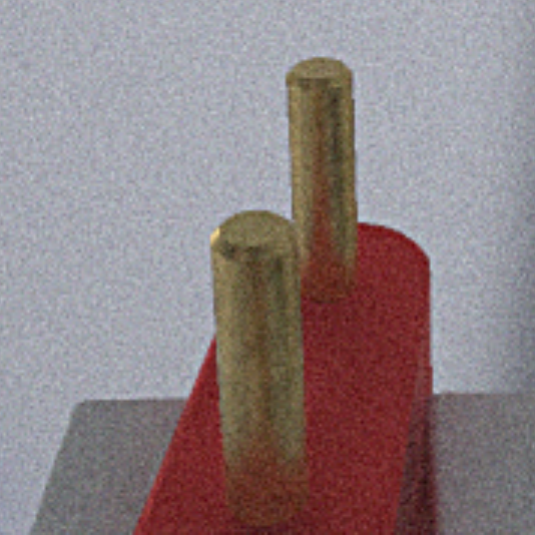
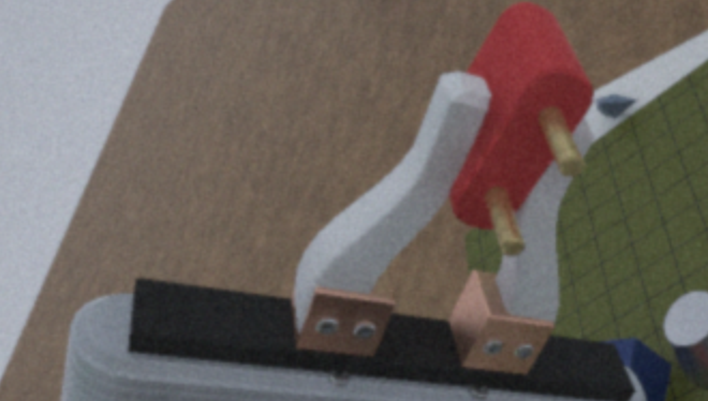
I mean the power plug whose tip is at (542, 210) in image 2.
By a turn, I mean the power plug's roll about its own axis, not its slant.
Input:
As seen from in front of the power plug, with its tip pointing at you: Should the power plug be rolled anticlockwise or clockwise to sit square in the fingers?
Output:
anticlockwise
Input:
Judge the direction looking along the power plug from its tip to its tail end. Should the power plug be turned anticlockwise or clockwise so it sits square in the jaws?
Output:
anticlockwise
